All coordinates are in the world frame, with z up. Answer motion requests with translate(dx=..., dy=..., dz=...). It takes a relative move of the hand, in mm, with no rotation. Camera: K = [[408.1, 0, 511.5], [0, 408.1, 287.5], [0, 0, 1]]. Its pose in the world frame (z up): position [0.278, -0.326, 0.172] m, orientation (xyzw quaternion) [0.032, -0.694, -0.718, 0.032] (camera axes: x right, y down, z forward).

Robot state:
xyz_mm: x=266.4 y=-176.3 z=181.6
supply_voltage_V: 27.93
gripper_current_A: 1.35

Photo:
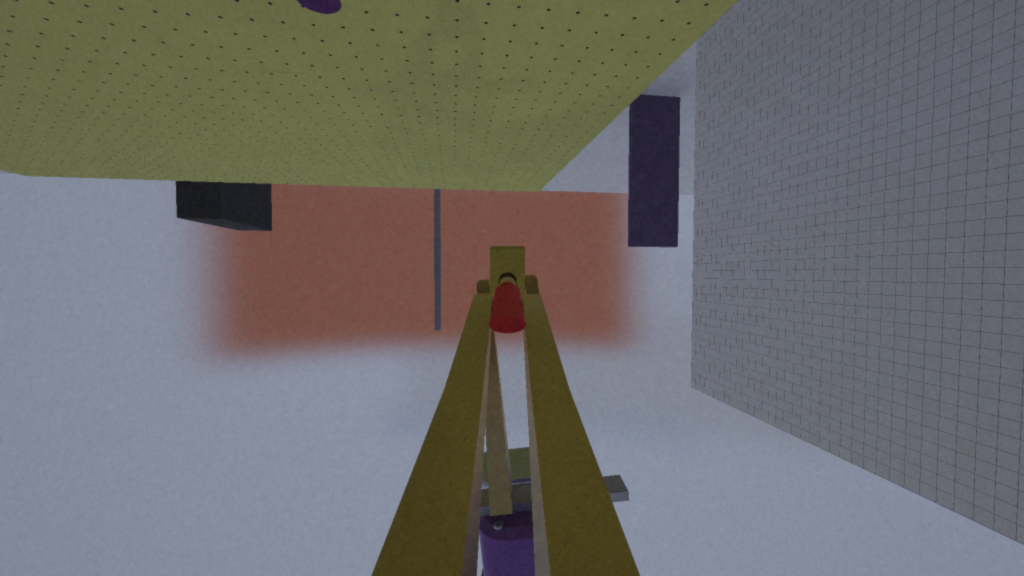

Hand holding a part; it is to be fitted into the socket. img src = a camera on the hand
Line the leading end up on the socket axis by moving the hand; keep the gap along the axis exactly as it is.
translate(dx=0.0, dy=0.0, dz=0.0)
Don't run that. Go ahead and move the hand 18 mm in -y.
translate(dx=0.0, dy=-18.0, dz=0.0)
